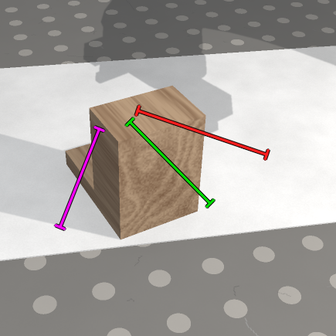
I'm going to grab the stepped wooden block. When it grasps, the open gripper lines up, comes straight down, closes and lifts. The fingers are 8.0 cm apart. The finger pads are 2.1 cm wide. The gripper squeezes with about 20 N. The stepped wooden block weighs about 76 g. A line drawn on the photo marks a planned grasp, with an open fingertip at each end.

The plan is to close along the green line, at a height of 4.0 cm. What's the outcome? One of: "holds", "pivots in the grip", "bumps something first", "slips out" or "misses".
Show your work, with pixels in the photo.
Open fingertips: (129, 121) and (210, 203)
Way in: clear.
The fingers overlap it by 2.5 cm from their tips.
Width at the pads: 3.2 cm
Once gripped, the pads press on it head-on.
Weight: about 76 g
Center of mass: (140, 163), 0.9 cm horizontally from the middle of where it's gripped
The pads can hold that.
Answer: holds
